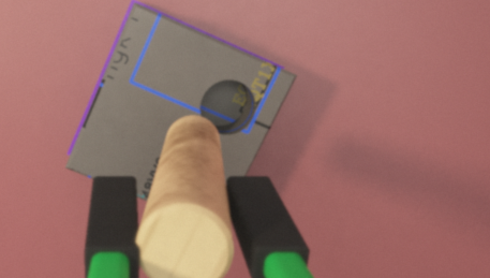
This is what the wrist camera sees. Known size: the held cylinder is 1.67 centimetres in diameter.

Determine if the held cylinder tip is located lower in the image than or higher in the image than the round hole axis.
lower
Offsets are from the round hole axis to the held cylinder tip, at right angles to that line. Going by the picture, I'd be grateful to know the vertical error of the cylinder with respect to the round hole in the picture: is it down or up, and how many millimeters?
Down, 3.4 mm
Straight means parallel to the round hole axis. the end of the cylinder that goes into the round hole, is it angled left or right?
right
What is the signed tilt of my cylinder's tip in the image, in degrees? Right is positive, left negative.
8°
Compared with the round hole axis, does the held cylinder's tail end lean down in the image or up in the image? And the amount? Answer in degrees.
0°
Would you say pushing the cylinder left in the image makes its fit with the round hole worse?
Yes
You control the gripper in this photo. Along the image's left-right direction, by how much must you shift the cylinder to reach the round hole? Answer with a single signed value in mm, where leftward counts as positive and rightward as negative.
-18.3 mm
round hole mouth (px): [227, 107]
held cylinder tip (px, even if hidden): [192, 141]
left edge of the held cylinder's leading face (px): [169, 140]
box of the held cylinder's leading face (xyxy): [169, 117, 216, 163]
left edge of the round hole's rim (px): [200, 107]
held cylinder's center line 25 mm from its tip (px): [191, 162]
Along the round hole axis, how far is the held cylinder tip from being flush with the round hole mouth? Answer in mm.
Can't tell exactly from nearly end-on: about 32 to 54 mm. A side view would settle it.
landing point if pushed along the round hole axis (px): [180, 116]
